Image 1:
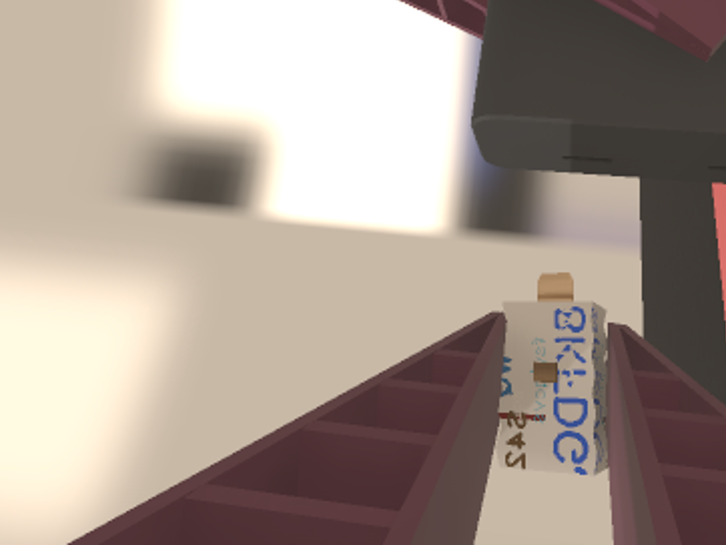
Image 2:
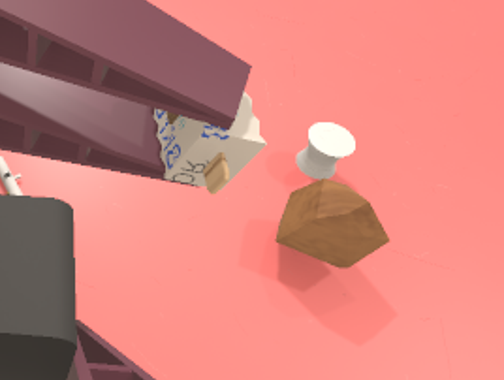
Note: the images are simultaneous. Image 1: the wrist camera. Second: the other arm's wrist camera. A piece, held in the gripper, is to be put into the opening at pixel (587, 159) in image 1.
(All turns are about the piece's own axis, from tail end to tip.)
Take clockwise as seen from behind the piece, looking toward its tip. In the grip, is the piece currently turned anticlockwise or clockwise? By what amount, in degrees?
14.5° anticlockwise
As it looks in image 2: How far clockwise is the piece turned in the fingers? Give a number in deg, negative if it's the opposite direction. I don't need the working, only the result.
+14.5
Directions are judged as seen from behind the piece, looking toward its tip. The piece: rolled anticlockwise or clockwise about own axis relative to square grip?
Anticlockwise
